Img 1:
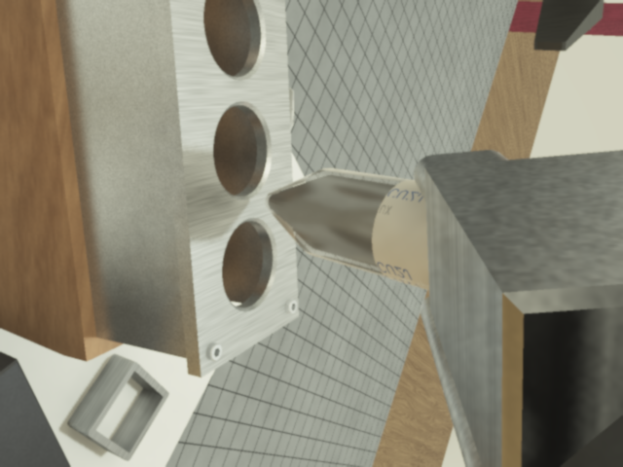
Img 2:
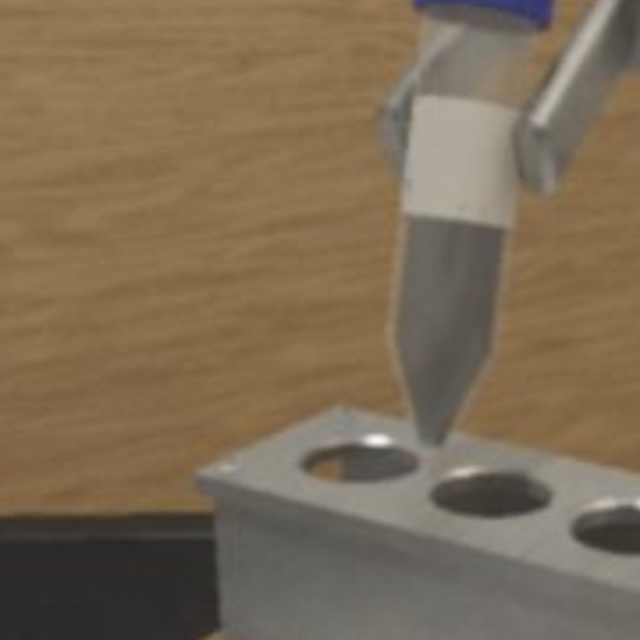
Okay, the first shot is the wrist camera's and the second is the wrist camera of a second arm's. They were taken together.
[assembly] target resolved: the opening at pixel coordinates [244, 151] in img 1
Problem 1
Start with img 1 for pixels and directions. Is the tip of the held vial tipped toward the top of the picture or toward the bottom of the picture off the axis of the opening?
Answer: Up

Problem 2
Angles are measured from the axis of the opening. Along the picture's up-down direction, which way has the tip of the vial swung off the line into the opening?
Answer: Upward

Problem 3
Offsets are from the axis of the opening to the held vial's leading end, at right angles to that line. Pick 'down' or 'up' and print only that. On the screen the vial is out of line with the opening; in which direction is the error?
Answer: down

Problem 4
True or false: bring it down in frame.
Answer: False

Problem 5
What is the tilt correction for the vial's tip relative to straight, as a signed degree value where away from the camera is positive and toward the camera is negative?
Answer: -16°

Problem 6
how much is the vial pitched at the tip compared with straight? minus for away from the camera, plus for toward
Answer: -16°

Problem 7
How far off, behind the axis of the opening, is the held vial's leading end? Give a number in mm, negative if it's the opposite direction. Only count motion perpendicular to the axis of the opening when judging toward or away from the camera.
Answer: 3.7

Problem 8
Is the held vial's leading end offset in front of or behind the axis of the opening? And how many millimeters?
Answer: Behind, 3.7 mm
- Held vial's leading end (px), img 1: (273, 201)
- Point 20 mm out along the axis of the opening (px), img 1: (304, 152)
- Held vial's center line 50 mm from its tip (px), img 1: (413, 232)
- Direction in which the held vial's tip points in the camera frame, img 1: [-0.69, -0.18, 0.70]
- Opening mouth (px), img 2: (491, 491)
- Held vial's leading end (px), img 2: (430, 445)
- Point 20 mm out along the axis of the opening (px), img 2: (492, 403)
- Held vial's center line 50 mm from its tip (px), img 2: (458, 211)
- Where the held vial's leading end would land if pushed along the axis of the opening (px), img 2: (430, 479)
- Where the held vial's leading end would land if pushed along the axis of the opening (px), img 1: (250, 199)

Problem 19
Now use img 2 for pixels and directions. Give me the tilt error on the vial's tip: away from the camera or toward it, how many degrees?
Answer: Toward the camera, 15°

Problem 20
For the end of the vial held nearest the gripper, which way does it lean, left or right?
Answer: right
